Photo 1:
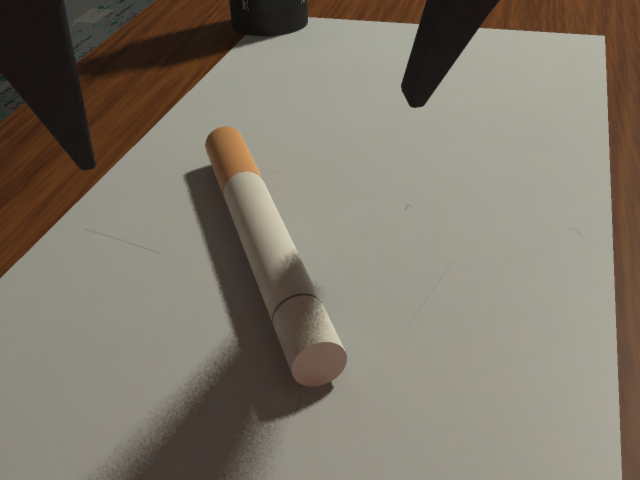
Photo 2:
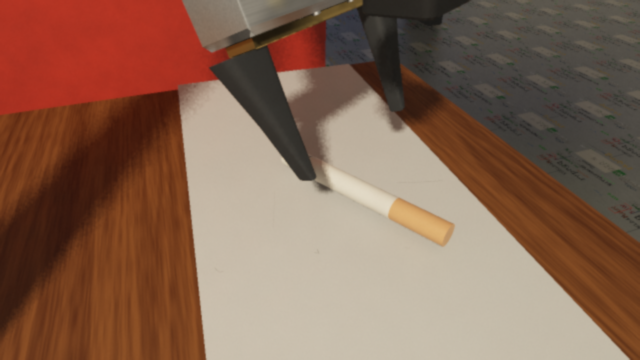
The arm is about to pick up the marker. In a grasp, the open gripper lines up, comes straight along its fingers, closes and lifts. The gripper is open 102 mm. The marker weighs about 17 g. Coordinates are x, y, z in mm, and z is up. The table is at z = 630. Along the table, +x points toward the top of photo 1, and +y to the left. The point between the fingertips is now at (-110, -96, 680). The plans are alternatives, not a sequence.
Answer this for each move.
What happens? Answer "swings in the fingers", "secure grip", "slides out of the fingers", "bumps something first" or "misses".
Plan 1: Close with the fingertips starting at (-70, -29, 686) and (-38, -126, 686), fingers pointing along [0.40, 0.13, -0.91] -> misses
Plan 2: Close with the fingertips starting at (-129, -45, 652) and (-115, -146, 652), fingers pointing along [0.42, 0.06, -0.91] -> misses
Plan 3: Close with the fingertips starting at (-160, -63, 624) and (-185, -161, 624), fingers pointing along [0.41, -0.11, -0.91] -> bumps something first
